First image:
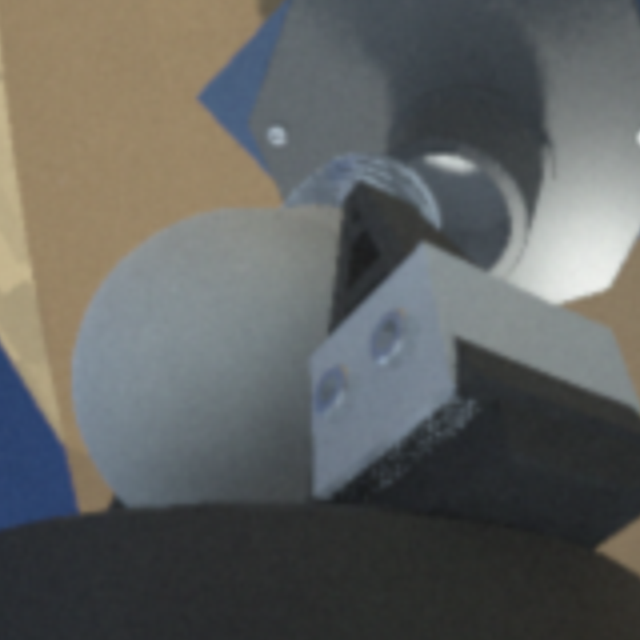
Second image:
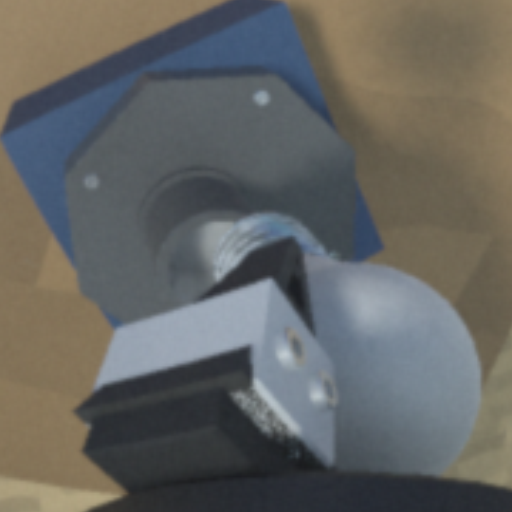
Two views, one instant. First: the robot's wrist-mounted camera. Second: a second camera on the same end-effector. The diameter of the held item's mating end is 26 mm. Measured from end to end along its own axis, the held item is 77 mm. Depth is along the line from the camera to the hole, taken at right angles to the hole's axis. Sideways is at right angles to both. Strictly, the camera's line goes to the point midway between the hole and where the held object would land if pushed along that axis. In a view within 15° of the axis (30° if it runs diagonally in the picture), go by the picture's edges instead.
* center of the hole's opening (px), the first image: (439, 222)
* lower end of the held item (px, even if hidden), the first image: (370, 217)
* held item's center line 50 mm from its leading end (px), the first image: (265, 363)
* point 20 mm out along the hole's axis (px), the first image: (415, 270)
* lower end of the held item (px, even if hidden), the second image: (262, 257)
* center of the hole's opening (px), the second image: (219, 268)
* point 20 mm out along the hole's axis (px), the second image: (238, 305)
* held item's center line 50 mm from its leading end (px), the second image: (342, 372)
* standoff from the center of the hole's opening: 11.3 mm
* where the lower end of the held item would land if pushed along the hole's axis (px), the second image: (250, 239)
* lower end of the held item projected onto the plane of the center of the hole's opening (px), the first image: (386, 193)
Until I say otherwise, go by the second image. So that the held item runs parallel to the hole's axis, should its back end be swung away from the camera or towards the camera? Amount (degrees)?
towards, 0.6 degrees
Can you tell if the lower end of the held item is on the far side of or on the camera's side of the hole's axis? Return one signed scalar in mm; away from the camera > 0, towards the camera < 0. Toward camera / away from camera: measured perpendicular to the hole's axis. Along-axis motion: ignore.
-3.1
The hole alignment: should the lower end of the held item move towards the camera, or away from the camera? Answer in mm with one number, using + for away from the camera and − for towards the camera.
3.1
